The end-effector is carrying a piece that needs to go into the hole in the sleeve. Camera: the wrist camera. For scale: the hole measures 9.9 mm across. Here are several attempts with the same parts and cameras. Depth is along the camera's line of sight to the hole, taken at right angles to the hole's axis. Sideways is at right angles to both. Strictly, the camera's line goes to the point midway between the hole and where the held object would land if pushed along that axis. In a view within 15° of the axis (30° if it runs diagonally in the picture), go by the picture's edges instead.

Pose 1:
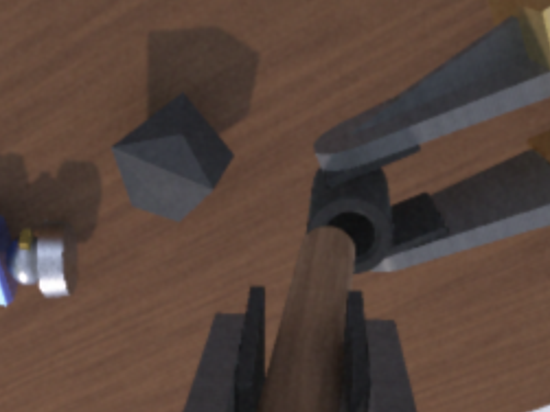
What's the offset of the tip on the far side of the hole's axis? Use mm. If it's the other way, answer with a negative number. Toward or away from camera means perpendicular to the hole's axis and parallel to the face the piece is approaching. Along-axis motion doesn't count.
-3

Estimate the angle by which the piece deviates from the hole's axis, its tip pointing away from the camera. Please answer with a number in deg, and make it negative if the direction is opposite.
3

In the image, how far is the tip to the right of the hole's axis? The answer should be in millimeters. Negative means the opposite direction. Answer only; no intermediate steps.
-4

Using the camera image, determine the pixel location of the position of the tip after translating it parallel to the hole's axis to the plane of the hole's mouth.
[329, 224]

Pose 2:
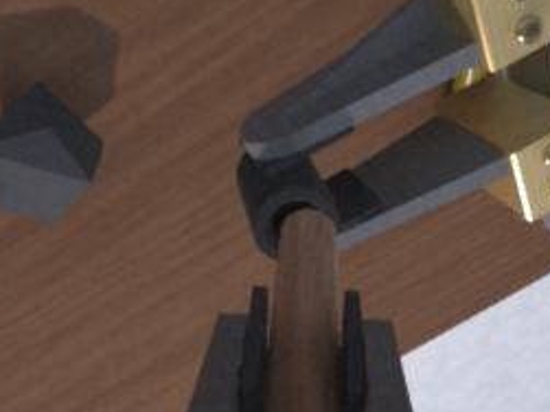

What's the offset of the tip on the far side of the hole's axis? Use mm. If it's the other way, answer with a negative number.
-3

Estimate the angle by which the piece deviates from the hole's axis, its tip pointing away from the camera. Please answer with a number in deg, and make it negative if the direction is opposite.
5

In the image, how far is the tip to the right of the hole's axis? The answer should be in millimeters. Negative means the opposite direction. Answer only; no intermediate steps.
1

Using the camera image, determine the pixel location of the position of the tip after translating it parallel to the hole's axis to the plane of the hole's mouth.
[298, 209]

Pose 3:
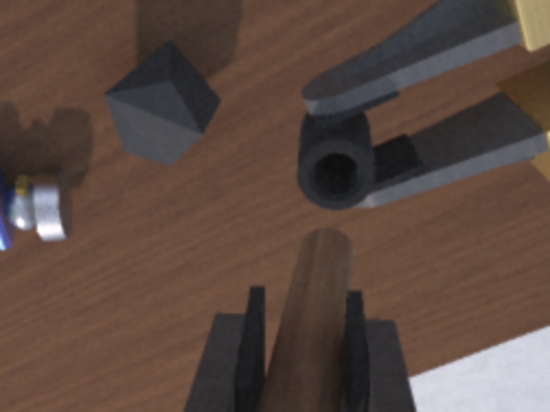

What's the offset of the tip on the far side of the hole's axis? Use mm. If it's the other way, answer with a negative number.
0

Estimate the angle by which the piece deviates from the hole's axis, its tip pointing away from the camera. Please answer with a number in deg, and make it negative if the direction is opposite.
9

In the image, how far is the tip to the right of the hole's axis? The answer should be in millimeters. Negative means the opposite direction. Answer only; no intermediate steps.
-2

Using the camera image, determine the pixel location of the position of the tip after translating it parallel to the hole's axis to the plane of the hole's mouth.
[327, 175]

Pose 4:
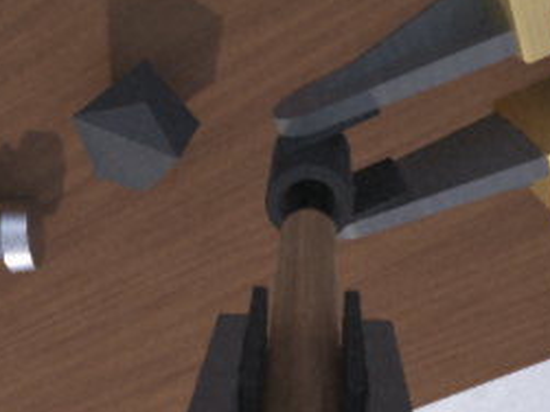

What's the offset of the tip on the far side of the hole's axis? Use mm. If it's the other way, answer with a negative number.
0

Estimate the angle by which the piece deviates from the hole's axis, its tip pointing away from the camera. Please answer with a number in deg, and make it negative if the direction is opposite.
0

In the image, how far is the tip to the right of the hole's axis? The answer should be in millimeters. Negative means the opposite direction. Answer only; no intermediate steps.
0

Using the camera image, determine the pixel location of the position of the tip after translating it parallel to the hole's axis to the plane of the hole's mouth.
[309, 204]
